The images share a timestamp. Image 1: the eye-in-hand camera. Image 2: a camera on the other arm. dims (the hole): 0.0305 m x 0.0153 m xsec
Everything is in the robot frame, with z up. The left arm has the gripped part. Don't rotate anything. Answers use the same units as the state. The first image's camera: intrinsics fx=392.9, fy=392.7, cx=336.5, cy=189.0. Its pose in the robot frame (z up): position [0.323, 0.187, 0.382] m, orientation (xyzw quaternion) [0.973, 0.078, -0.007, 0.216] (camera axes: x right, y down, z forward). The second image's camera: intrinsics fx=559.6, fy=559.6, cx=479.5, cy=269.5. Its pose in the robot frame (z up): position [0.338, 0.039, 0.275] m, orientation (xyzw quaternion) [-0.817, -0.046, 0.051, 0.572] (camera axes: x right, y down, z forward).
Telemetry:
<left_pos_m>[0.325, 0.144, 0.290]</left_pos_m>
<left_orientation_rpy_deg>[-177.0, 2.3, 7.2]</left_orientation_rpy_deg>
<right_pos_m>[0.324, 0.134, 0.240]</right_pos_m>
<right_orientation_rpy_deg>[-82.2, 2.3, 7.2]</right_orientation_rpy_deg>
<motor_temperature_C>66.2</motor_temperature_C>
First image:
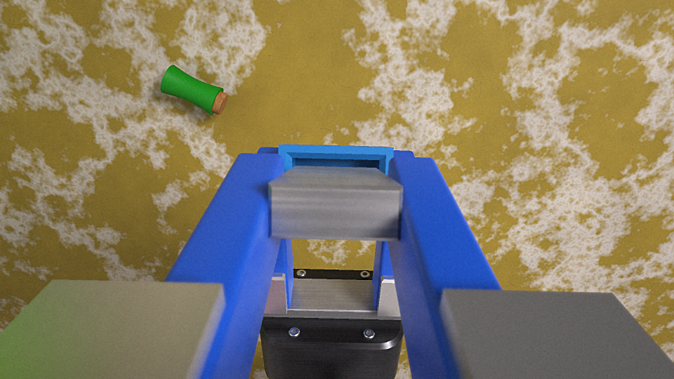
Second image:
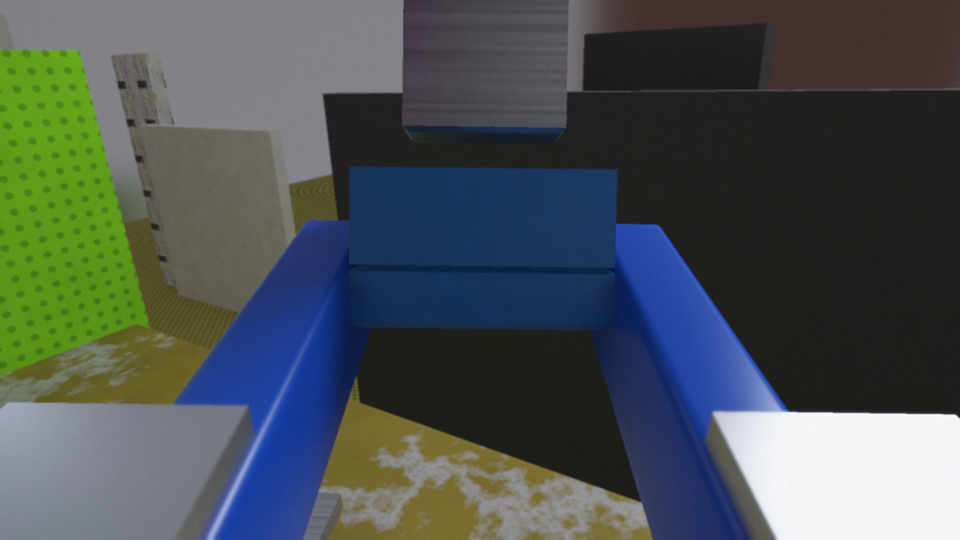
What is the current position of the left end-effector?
[0.325, 0.144, 0.290]
